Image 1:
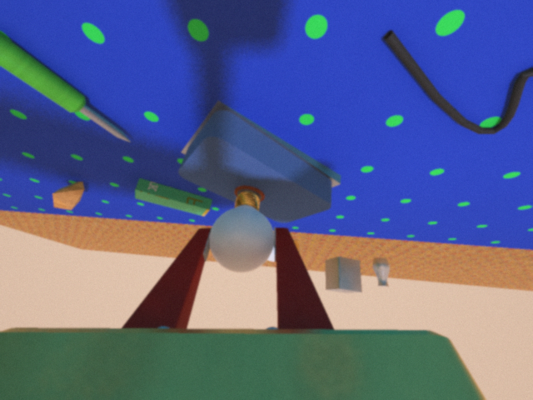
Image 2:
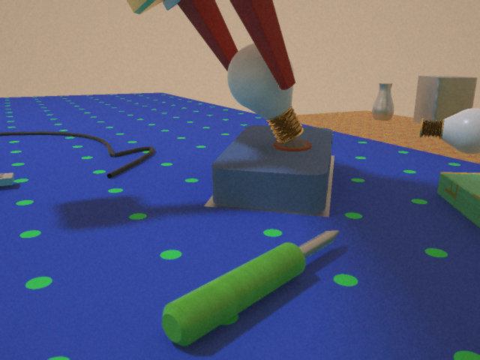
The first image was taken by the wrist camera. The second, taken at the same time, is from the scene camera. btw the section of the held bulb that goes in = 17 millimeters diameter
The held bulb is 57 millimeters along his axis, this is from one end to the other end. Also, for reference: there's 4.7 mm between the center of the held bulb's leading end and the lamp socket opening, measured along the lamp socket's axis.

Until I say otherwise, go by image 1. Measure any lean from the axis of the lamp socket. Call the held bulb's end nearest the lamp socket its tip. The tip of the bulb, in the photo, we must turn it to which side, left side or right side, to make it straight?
right
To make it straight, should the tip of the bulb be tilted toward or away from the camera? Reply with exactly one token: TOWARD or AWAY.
TOWARD
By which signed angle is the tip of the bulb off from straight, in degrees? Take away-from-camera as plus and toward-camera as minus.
+28°
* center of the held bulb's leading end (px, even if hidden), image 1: [247, 200]
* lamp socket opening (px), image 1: [249, 195]
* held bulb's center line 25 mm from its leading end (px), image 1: [244, 223]
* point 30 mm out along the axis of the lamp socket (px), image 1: [240, 234]
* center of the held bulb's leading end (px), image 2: [291, 136]
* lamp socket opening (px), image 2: [292, 143]
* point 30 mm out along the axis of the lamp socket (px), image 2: [294, 92]
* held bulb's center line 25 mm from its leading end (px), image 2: [271, 98]
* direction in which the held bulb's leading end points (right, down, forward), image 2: [0.48, 0.80, 0.37]
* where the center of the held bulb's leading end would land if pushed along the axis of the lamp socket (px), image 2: [290, 144]
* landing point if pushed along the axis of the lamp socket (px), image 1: [249, 194]
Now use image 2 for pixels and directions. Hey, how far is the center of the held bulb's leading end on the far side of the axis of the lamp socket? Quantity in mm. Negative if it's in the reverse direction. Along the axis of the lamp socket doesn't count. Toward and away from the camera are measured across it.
-0.6
